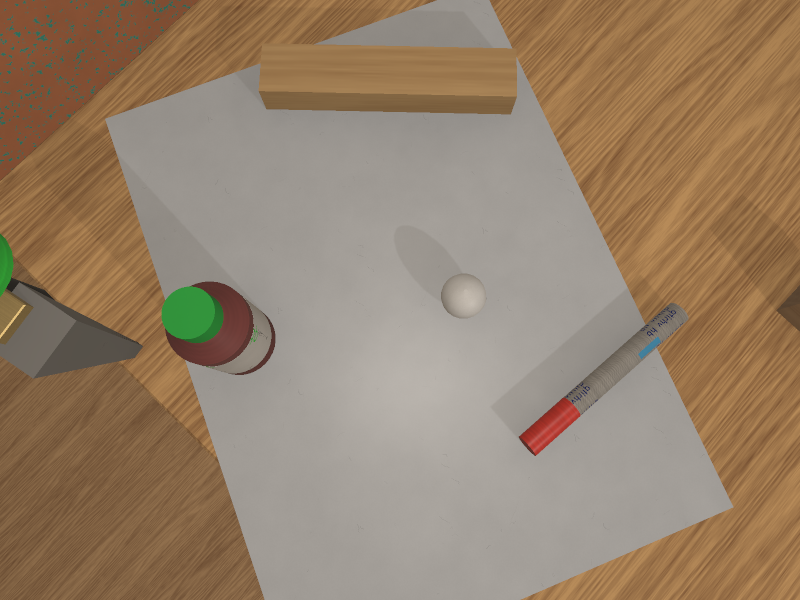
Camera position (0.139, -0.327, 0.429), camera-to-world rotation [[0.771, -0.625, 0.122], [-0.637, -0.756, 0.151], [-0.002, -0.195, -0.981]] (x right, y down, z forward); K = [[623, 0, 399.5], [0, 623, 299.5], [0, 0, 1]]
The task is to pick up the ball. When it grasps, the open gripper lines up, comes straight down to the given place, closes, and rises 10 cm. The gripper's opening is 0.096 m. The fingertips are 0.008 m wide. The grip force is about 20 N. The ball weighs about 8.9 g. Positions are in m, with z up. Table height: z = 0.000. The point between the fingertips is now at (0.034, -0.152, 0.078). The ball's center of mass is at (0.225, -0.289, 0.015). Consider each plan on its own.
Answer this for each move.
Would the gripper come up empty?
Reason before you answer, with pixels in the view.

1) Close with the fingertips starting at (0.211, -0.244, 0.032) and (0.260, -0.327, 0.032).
Open fingertips: (405, 252) and (544, 301)
Their height above the table: 0.032 m
Way in: clear.
Between the pads: nothing. They close 0.003 m short of it.
Answer: Yes

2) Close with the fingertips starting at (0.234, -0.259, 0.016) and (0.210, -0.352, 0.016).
Open fingertips: (445, 254) and (508, 383)
Their height above the table: 0.016 m
Way in: clear.
The fingers overlap it by 0.014 m from their tips.
Width at the pads: 0.029 m
Once gripped, the pads press on it about 10° from head-on.
Weight: about 8.9 g
Center of mass: (463, 296), 0.001 m horizontally from the middle of where it's gripped
The pads can hold that.
Answer: No

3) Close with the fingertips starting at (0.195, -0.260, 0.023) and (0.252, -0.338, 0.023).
Open fingertips: (402, 289) and (543, 324)
Their height above the table: 0.023 m
Way in: clear.
The fingers overlap it by 0.007 m from their tips.
They meet a corner or a slope.
That's too steep for friction to hold.
Answer: Yes

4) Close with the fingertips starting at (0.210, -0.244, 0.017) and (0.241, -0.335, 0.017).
Open fingertips: (403, 260) and (526, 332)
Their height above the table: 0.017 m
Way in: clear.
The fingers overlap it by 0.013 m from their tips.
Width at the pads: 0.029 m
Once gripped, the pads press on it about 10° from head-on.
Weight: about 8.9 g
Center of mass: (463, 296), 0.001 m horizontally from the middle of where it's gripped
The pads can hold that.
Answer: No
